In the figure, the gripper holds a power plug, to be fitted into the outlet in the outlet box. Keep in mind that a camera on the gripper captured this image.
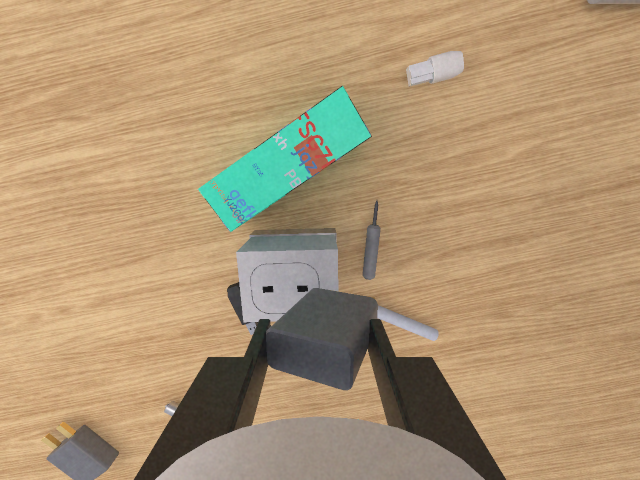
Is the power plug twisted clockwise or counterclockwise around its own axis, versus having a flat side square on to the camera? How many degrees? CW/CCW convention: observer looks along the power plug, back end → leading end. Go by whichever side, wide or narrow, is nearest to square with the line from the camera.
30 degrees counterclockwise
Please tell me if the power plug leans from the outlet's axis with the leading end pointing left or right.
right
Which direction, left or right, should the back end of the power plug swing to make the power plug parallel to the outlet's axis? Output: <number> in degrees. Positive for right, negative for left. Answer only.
23
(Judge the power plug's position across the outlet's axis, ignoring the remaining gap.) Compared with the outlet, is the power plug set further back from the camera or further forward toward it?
Further forward
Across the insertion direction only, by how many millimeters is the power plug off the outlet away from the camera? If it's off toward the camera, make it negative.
-3 mm
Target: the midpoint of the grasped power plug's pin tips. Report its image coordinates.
(351, 296)
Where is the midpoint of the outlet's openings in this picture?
(285, 289)
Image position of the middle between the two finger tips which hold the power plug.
(320, 334)
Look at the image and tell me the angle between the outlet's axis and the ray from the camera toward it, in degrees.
25
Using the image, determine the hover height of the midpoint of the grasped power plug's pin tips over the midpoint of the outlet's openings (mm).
15
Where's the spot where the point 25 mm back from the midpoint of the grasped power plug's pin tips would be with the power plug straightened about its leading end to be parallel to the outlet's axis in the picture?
(356, 318)
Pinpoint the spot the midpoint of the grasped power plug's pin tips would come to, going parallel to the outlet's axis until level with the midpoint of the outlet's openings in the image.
(348, 286)
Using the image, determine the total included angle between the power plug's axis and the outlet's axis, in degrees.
23
